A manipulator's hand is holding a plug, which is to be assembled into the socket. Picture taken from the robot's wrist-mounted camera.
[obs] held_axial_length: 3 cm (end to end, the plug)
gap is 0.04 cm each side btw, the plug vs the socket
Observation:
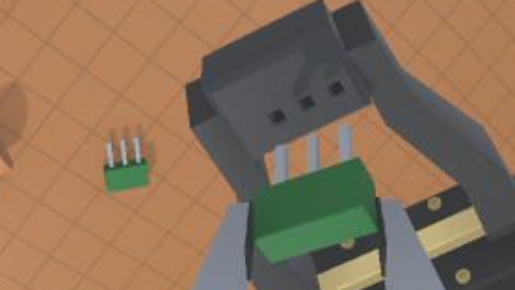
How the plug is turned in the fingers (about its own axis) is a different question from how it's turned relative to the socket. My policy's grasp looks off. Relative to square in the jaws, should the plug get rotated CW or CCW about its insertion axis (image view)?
CW

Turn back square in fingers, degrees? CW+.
+23°

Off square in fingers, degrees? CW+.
-23°

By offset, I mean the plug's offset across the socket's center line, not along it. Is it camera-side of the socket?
No.

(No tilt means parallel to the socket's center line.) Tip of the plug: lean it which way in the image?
Left

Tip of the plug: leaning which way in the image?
Right

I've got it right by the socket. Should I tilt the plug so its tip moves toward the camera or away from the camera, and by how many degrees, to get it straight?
Tip away from the camera, 10°

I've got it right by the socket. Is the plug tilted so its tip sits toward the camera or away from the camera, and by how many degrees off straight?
Tip toward the camera, 10°

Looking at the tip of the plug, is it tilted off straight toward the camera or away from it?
Toward
